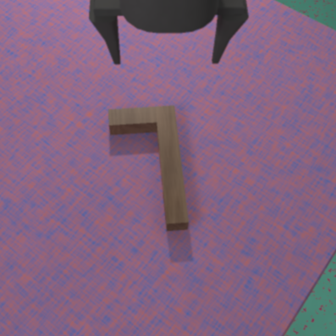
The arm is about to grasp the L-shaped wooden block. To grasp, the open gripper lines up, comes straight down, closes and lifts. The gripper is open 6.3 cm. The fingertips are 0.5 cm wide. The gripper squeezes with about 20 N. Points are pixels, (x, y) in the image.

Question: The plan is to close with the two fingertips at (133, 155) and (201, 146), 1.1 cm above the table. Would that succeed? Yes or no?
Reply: Yes
